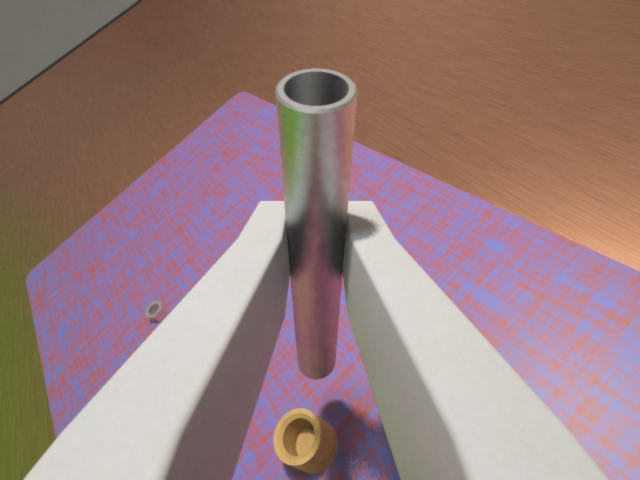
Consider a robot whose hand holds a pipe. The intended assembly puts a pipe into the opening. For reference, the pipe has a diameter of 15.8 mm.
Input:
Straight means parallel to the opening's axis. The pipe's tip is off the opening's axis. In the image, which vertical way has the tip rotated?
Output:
Down

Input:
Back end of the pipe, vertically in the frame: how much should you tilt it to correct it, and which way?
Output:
2°, down

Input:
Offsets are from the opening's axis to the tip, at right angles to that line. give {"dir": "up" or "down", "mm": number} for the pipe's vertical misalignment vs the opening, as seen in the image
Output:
{"dir": "up", "mm": 21}

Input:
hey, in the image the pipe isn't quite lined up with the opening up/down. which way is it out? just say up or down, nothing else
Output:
up

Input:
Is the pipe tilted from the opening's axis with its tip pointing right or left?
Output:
left

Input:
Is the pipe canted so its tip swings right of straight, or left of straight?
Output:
Left

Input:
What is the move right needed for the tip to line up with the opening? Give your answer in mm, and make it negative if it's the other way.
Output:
-21

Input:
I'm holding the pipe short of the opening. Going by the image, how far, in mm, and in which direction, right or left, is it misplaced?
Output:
21 mm, right

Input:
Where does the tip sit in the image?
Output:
[316, 360]

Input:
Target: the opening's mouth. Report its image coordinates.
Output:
[296, 435]

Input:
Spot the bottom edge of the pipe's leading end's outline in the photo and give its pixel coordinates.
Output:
[316, 379]

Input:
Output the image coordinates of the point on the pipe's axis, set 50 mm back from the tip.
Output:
[316, 295]

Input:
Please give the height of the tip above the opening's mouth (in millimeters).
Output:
27 mm

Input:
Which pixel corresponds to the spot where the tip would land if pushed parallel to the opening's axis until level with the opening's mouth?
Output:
[340, 382]

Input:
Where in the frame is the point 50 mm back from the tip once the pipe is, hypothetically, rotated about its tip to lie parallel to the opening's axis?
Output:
[255, 305]
